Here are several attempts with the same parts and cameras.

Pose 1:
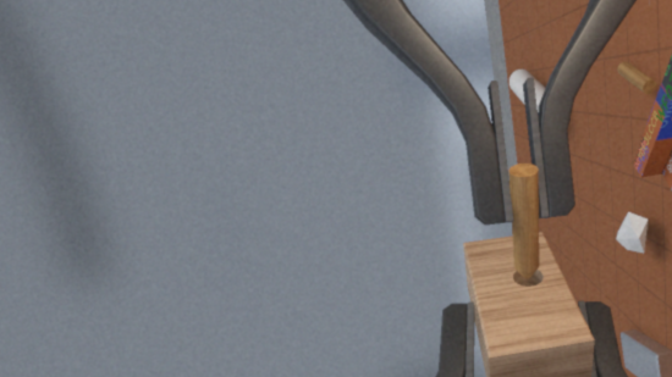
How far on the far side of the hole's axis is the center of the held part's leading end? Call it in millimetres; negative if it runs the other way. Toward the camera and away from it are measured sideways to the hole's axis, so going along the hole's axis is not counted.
-2.2
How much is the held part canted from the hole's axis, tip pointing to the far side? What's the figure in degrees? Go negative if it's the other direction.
+1.9
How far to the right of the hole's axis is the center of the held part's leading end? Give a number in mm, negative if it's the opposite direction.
-0.3
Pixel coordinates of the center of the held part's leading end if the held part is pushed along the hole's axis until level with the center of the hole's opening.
(527, 282)
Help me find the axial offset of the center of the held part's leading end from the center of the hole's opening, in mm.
1.8 mm

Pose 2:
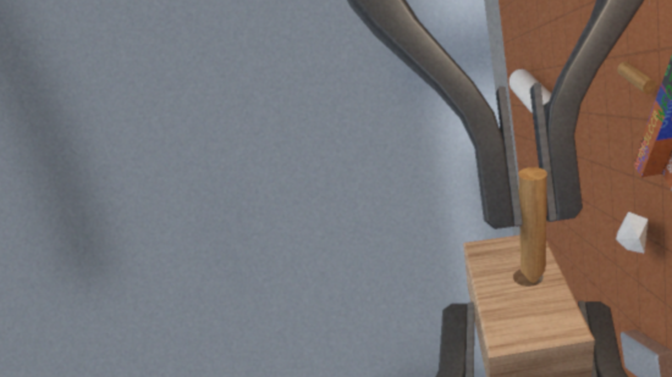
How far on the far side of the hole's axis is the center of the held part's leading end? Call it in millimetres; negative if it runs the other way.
-1.7
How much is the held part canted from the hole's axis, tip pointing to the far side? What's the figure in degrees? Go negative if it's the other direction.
0.0
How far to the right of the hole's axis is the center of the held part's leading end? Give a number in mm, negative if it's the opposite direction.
+1.2
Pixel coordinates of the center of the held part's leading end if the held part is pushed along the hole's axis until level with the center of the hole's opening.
(533, 281)
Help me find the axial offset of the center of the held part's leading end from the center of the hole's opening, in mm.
0.2 mm

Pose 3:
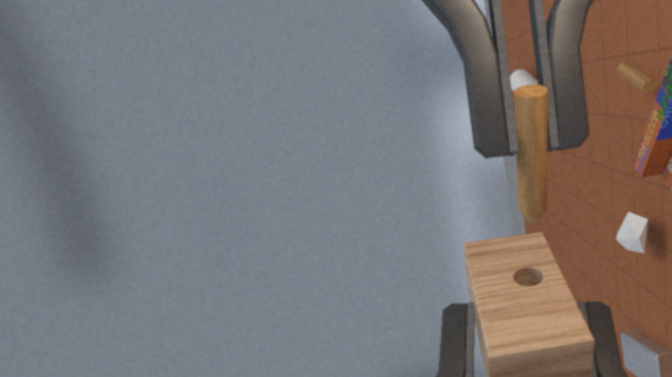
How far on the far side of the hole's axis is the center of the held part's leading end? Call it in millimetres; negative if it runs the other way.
-5.8
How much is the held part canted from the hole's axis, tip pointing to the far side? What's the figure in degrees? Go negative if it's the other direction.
+4.2
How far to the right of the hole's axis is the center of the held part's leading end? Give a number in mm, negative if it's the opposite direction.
+1.2
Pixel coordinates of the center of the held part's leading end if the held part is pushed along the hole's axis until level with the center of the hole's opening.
(533, 292)
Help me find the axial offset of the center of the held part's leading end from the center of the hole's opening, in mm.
19.6 mm

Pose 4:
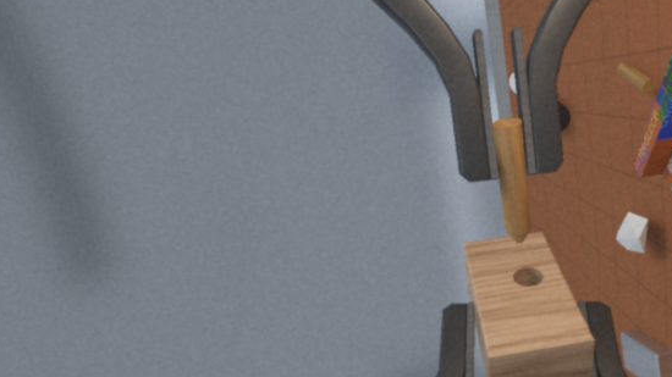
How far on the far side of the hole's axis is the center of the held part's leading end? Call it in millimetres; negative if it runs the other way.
-0.4
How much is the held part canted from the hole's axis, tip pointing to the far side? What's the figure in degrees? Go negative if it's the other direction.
-2.1
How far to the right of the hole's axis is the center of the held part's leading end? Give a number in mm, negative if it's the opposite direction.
-1.9
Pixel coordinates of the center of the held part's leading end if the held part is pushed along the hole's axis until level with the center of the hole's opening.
(520, 277)
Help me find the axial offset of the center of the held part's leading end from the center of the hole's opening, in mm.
10.7 mm

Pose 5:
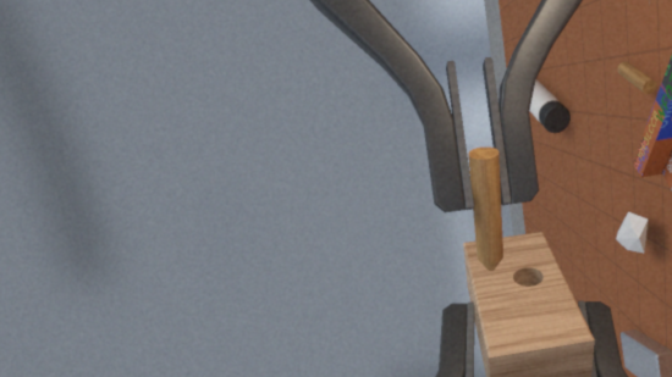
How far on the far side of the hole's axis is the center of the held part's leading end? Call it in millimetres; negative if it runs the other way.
-5.4
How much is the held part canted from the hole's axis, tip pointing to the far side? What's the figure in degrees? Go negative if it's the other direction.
0.0
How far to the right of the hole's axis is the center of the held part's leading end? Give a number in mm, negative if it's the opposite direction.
-8.7
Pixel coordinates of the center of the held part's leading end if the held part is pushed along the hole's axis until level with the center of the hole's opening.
(492, 292)
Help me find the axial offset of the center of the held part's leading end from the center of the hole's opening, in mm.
6.9 mm

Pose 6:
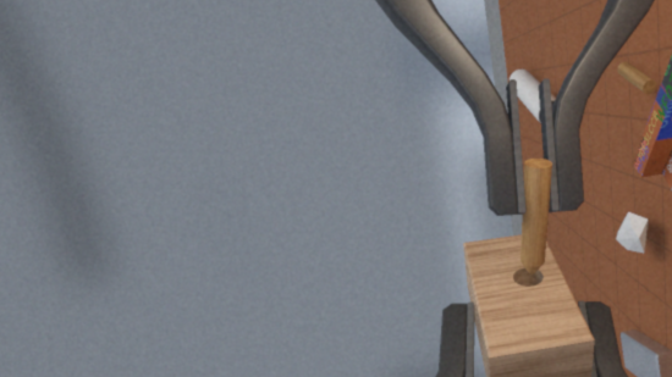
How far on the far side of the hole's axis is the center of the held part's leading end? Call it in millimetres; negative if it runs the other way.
+1.5
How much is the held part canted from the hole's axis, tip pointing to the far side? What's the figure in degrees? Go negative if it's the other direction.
-4.1
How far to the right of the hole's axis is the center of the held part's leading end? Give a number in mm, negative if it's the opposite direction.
+0.9
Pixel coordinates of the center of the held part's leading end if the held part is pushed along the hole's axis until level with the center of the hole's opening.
(531, 273)
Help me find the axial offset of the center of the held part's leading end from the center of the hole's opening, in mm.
0.2 mm
